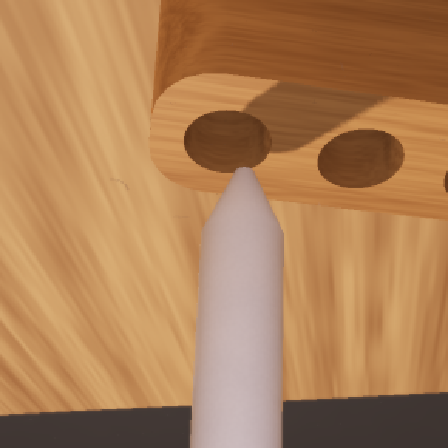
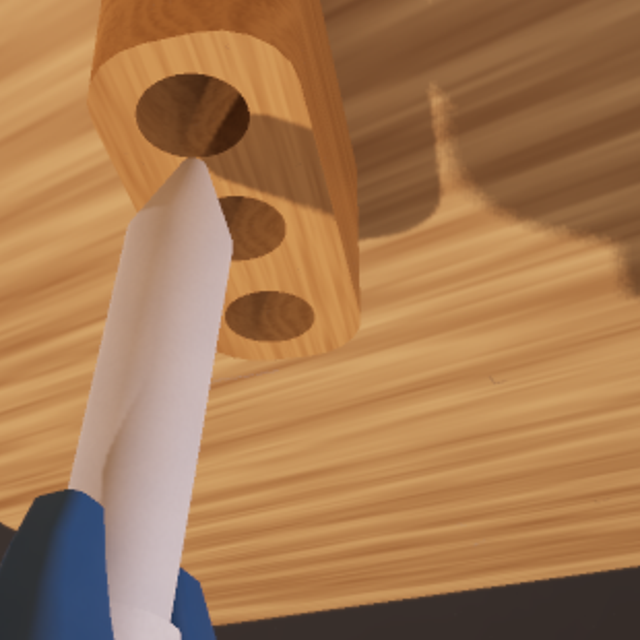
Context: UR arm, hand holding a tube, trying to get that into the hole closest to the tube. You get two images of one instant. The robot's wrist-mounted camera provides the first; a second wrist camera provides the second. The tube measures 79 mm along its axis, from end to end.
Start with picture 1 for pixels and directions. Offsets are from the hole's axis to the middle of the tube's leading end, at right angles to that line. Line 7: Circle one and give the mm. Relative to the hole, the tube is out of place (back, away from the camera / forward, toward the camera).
Back, away from the camera, 1 mm

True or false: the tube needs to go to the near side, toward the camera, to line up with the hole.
True

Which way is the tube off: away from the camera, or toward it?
away

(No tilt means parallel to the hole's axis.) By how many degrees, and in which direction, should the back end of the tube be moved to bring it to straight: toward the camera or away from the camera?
5.6°, toward the camera

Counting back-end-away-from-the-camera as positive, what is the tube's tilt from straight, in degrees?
5.6 degrees

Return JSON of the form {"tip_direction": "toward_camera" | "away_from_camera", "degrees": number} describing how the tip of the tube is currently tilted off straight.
{"tip_direction": "toward_camera", "degrees": 5.6}

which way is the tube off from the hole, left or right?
right

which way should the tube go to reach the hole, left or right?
left
